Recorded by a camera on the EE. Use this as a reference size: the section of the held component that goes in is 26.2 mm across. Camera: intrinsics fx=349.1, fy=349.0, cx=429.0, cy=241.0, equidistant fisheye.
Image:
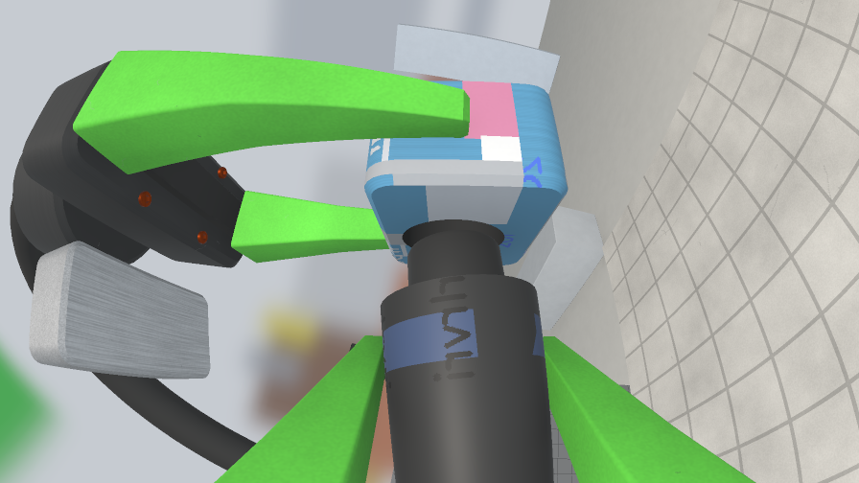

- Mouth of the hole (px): x=453, y=239
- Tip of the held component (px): x=453, y=252
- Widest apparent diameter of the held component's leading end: 87 px
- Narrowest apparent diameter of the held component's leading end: 40 px
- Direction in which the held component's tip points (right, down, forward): [-0.06, -0.87, 0.49]
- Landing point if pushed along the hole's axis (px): x=453, y=244
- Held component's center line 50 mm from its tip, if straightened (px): x=451, y=433
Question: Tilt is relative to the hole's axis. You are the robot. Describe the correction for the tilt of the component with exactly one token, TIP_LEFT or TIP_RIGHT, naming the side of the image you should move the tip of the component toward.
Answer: TIP_RIGHT
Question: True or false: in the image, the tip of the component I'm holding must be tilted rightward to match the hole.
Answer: True
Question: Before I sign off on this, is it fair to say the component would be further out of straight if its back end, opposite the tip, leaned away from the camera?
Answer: No
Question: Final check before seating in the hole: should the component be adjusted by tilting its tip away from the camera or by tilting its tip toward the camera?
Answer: It should be adjusted by tilting its tip 9° toward the camera.
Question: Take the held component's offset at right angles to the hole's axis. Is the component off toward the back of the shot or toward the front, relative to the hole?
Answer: Toward the back
